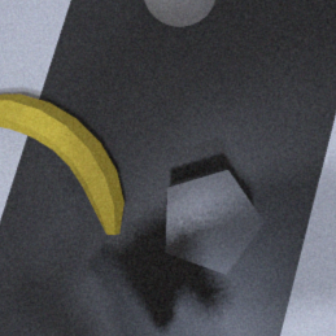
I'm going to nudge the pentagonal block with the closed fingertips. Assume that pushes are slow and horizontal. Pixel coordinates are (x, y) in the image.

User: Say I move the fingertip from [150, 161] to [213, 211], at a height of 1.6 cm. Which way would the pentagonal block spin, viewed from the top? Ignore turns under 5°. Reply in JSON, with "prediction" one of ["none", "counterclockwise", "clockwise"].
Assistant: {"prediction": "none"}
